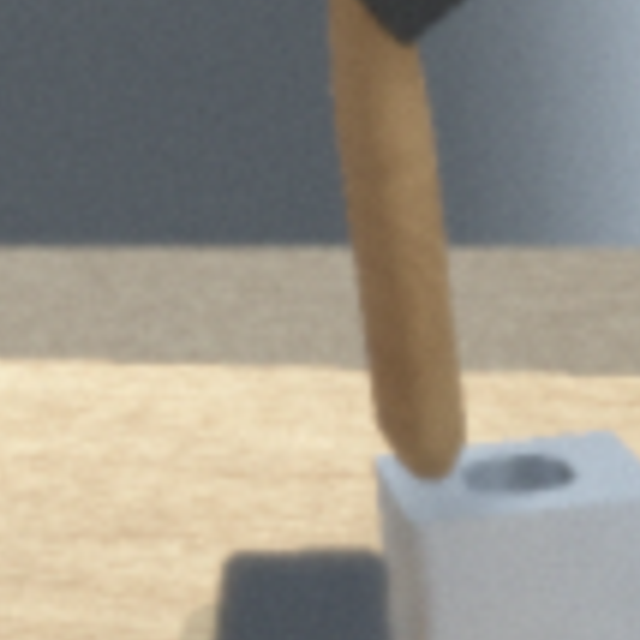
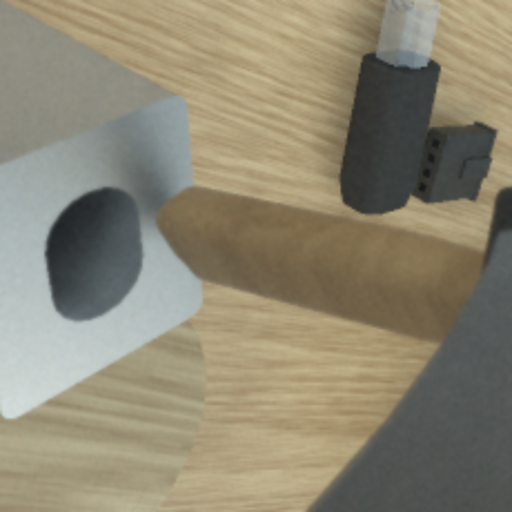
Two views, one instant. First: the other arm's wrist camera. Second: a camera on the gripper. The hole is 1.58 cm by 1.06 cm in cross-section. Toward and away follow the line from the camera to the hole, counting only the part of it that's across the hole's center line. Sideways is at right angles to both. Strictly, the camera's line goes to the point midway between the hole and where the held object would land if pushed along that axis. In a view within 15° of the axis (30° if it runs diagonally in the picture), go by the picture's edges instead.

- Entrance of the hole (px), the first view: [516, 474]
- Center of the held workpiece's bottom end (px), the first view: [425, 465]
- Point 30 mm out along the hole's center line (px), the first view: [492, 164]
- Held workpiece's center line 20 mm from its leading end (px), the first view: [402, 276]
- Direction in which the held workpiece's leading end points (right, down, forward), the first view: [0.14, 0.90, 0.41]
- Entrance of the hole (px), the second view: [96, 255]
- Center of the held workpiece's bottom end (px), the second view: [178, 228]
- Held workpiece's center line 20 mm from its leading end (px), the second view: [310, 260]
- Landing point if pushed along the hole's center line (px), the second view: [167, 221]
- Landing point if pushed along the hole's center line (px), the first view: [427, 483]
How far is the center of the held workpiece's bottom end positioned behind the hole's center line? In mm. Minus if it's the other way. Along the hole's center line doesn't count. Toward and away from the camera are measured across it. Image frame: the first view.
-1.0
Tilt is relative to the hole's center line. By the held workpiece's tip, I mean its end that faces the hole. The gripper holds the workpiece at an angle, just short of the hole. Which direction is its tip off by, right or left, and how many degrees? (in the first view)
Right, 2 degrees
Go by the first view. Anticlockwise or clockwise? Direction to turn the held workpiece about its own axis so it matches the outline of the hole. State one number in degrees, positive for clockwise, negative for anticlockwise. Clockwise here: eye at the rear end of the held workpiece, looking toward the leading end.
17
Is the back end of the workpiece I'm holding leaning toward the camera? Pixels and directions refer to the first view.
Yes.
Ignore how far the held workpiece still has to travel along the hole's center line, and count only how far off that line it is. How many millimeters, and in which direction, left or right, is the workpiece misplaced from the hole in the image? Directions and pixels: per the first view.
8.6 mm, left
